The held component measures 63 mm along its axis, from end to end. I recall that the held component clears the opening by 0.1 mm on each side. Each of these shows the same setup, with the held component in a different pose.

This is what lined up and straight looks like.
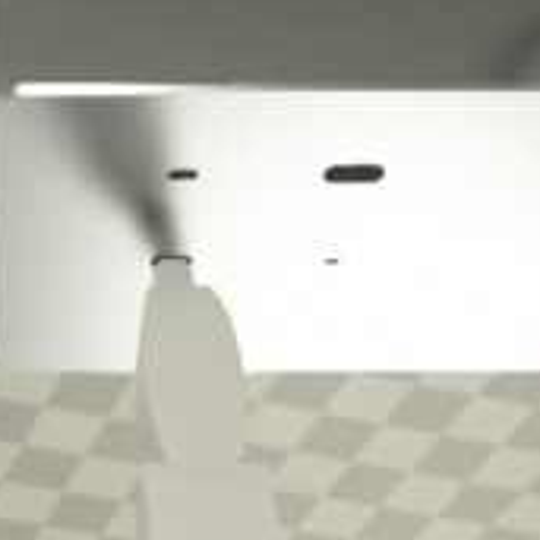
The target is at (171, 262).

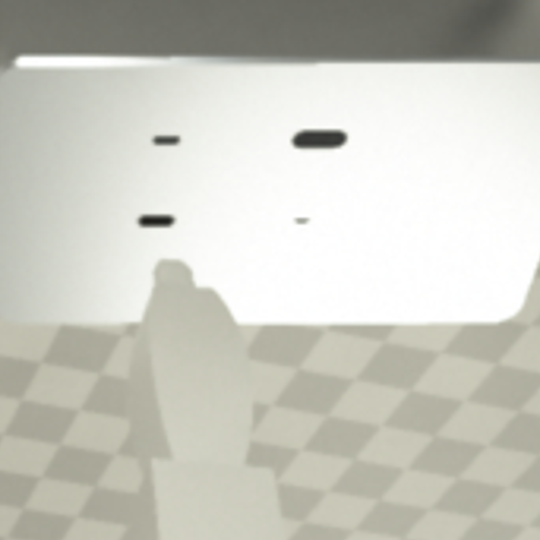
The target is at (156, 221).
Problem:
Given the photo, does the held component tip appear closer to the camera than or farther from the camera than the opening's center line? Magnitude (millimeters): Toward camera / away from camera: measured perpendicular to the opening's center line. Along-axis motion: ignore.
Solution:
9.3 mm closer
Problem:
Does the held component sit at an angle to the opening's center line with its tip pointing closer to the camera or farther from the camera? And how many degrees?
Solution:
0°
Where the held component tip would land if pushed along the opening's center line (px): (159, 164)
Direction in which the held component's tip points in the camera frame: [-0.01, -0.73, 0.69]

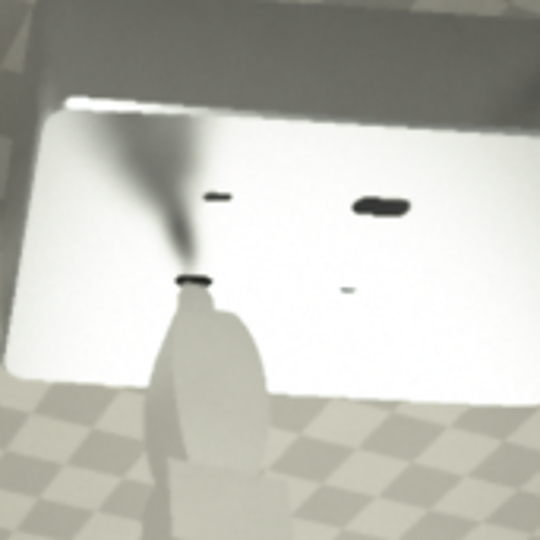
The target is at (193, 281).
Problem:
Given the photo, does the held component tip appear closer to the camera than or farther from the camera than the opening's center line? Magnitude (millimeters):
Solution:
0.0 mm
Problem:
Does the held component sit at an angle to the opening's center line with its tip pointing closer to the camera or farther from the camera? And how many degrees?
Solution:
6° farther
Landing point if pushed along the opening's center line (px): (193, 281)
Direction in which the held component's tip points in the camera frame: [0.04, -0.66, 0.75]

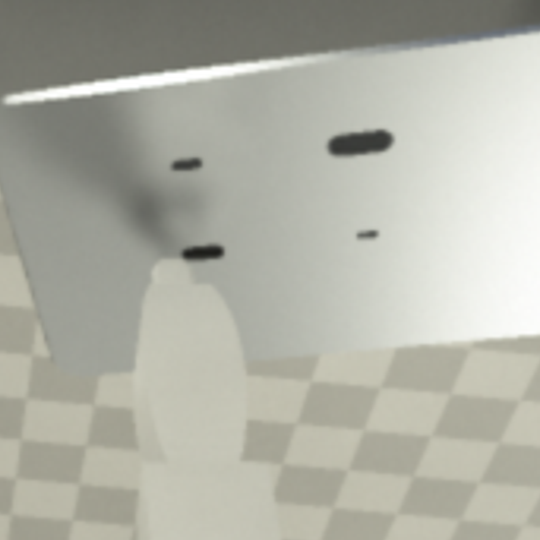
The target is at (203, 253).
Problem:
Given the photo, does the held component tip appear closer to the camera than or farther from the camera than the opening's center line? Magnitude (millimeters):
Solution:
0.1 mm farther
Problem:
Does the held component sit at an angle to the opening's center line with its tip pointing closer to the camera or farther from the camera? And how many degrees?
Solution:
2° closer
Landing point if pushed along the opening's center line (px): (171, 255)
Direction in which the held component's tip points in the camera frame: [-0.01, -0.72, 0.69]

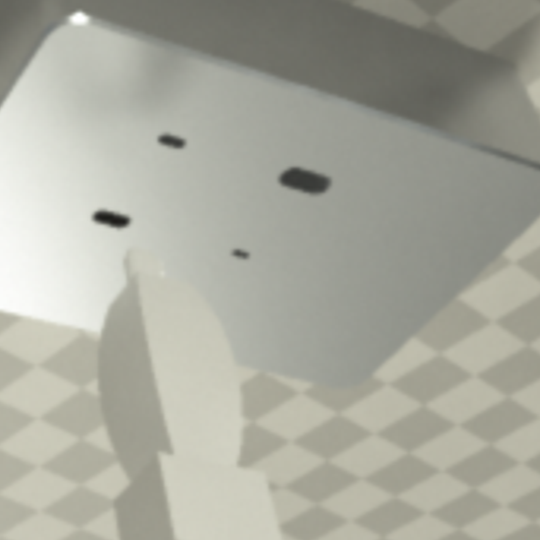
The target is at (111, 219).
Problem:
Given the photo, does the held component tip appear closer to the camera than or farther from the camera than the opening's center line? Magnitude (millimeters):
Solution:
2.7 mm closer
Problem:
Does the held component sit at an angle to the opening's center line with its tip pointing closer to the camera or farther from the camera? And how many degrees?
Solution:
0°
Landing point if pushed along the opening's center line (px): (128, 199)
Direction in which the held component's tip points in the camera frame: [-0.09, -0.75, 0.66]

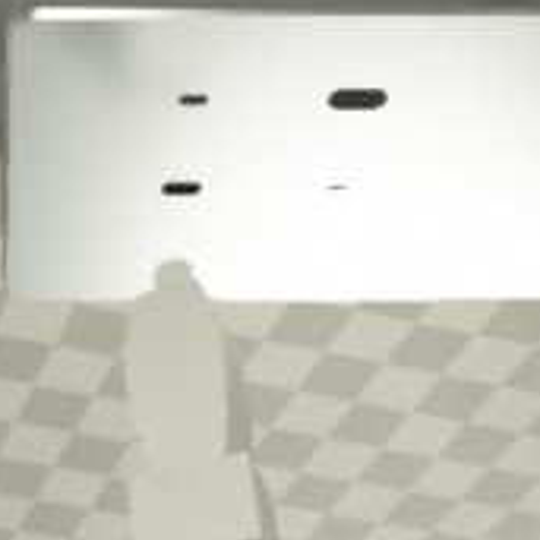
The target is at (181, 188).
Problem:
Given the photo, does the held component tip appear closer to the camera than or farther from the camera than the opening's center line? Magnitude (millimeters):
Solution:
1.0 mm farther
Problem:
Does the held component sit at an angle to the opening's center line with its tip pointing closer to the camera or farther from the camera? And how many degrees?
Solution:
0°
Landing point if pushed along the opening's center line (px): (163, 197)
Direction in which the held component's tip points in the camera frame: [-0.01, -0.72, 0.69]
